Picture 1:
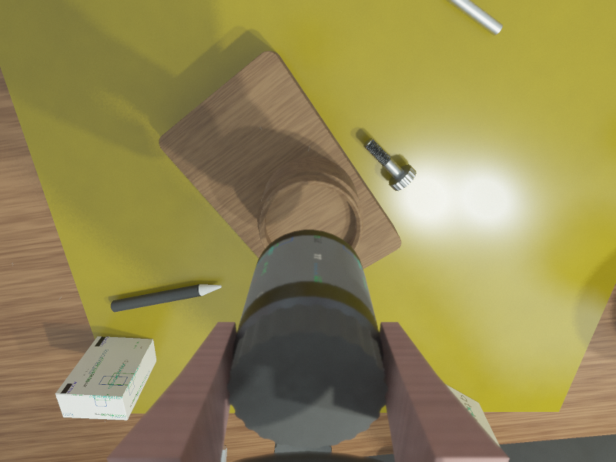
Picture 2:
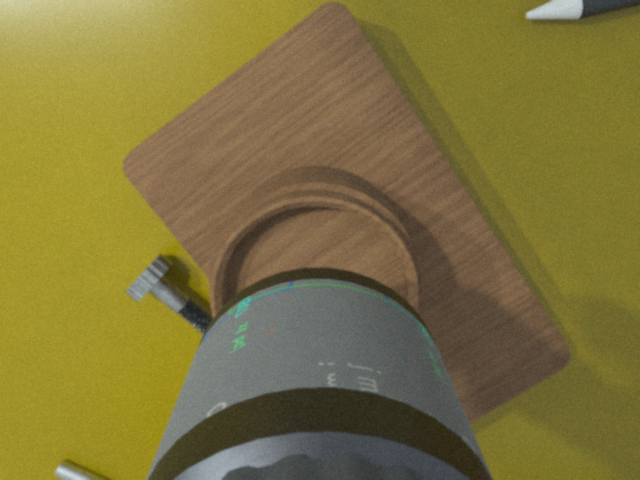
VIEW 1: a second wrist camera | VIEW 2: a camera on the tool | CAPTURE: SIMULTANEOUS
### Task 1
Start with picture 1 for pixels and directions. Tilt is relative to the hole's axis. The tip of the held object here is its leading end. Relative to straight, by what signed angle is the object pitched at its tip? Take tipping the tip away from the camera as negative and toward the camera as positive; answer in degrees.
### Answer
-2°
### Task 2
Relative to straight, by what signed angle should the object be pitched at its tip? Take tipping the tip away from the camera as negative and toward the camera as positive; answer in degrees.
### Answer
+2°
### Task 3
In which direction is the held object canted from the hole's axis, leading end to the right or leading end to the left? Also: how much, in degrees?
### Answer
right, 1°
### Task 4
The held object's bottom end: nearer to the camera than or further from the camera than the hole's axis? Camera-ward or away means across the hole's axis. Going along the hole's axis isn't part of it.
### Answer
further
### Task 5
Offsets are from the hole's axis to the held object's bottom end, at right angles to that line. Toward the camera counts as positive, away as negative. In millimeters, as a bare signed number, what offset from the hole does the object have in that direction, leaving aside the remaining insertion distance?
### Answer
-1
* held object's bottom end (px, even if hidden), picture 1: (309, 276)
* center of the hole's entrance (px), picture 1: (310, 230)
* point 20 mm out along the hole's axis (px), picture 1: (310, 247)
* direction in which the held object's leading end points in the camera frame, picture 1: [0.01, -0.41, 0.91]
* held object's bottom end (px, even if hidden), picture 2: (317, 376)
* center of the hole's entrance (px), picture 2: (314, 299)
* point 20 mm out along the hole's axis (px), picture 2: (313, 330)
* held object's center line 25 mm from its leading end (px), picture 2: (318, 460)
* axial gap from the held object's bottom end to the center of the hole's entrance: 0.045 m
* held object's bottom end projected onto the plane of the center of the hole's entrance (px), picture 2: (318, 295)
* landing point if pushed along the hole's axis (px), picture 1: (308, 232)
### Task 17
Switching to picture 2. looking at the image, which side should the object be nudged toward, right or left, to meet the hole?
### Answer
left
